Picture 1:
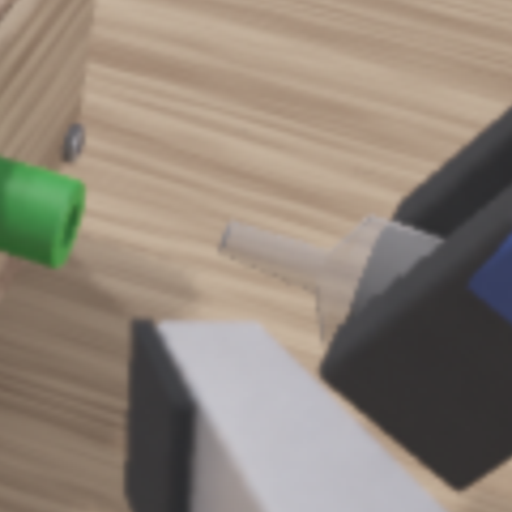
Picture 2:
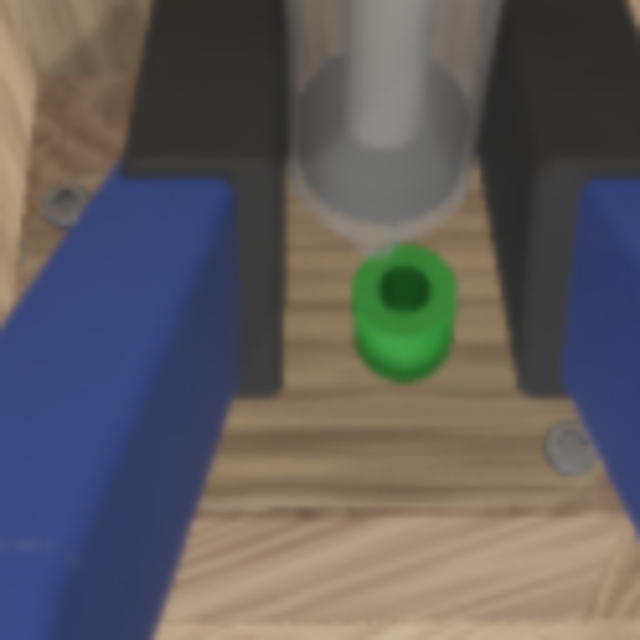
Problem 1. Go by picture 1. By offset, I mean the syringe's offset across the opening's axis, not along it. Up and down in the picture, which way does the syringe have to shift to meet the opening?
Down
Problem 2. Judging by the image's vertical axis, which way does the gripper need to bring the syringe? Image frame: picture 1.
Down
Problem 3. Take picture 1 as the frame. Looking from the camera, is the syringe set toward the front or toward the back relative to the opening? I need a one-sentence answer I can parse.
It is set toward the back.
